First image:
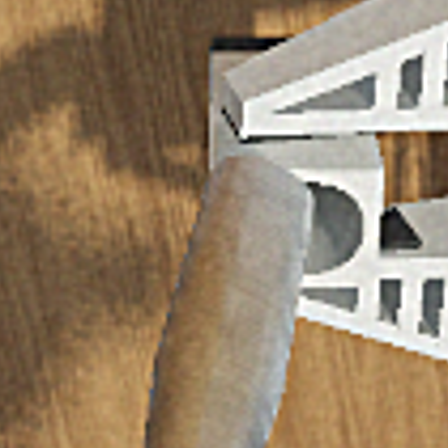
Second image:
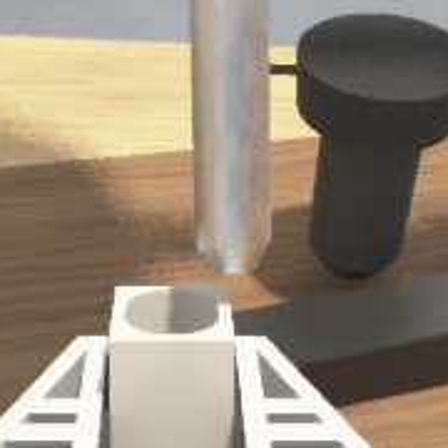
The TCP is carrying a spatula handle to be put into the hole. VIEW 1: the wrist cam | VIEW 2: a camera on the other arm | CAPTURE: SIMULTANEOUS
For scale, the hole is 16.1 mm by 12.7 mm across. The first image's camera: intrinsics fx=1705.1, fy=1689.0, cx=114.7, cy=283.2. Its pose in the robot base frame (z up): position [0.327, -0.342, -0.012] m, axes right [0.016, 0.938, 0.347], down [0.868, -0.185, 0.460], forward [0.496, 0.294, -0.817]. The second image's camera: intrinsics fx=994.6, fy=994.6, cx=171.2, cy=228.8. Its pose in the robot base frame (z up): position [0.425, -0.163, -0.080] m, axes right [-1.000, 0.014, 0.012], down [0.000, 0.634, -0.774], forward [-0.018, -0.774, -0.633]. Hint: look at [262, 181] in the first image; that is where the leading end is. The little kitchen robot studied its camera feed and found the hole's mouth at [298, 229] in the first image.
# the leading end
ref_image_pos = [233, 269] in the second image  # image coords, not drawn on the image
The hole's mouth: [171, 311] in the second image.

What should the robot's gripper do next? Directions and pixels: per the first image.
Tilt the spatula handle's back end 9° right, pivoting on its leading end. Roll it 24° counterclockwise, as seen from its back end. Shift the spatula handle 3.4 mm right and 9.3 mm farther from the camera. Then slide it straight in.
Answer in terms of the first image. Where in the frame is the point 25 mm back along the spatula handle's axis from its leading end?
[237, 293]
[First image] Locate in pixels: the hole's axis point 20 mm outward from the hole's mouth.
[310, 314]
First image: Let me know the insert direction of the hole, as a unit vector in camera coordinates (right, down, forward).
[0.02, -0.50, 0.86]
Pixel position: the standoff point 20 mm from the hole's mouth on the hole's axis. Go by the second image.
[171, 167]
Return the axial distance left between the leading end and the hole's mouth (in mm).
4.3
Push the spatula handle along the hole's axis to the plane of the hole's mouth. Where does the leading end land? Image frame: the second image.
[233, 298]
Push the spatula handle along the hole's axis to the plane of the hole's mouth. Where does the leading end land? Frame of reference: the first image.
[260, 164]
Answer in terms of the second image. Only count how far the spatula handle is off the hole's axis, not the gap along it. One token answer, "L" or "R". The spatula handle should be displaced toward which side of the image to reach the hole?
L
